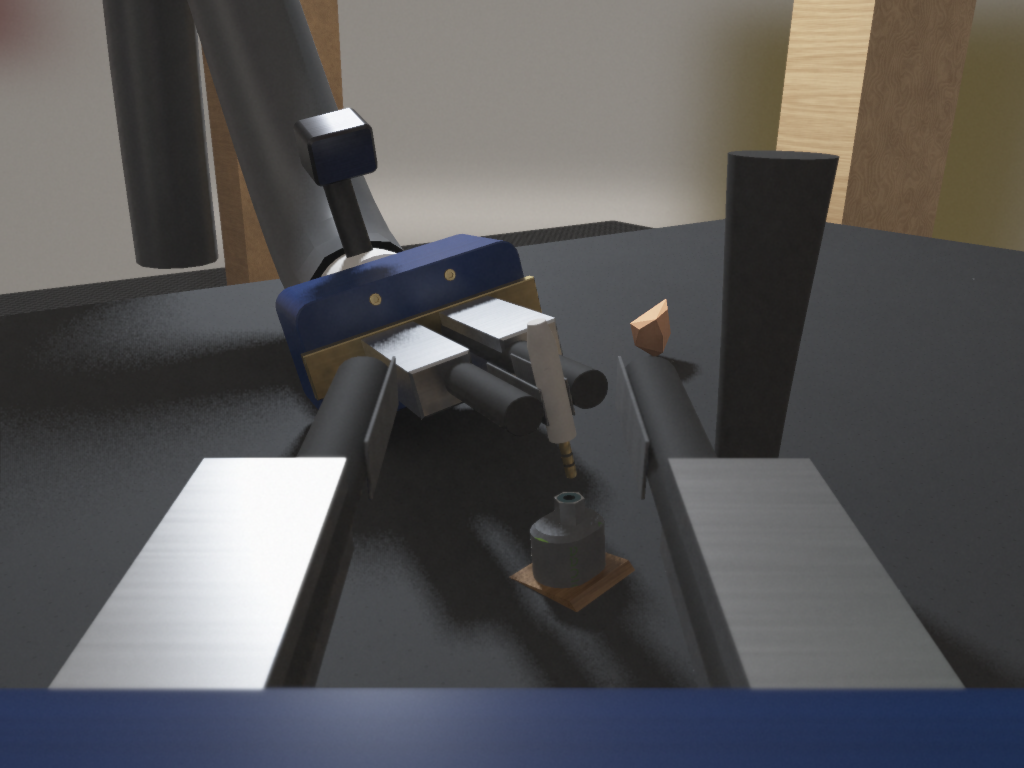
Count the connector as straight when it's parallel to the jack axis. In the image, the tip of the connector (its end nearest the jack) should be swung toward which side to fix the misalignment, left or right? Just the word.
left

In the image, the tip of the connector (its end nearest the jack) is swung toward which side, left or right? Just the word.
right

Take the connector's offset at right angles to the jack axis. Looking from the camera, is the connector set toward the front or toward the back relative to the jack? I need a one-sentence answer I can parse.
It is set toward the front.

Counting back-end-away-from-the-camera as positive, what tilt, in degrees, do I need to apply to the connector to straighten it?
5 degrees

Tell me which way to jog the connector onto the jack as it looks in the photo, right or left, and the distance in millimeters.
Left, 1 millimeter
